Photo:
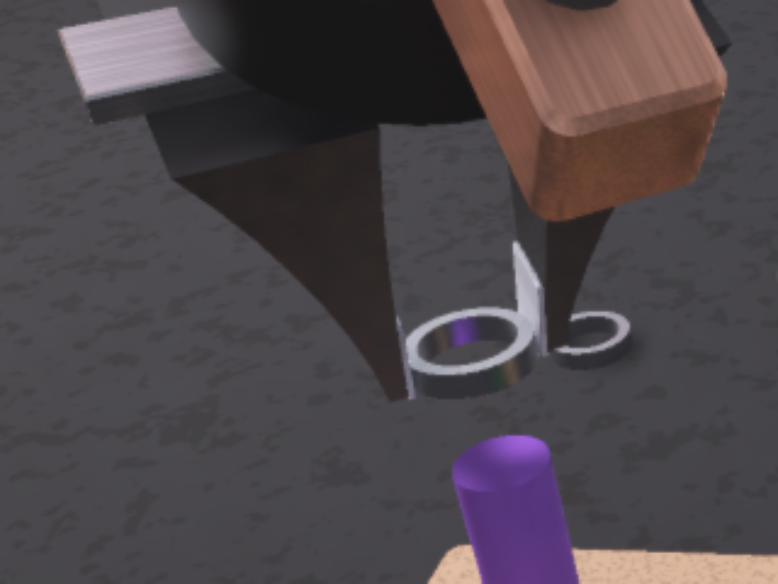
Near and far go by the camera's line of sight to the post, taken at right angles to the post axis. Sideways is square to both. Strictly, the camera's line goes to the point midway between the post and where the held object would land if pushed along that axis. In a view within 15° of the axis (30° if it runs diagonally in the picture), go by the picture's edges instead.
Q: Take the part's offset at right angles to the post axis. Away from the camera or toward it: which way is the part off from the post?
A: away
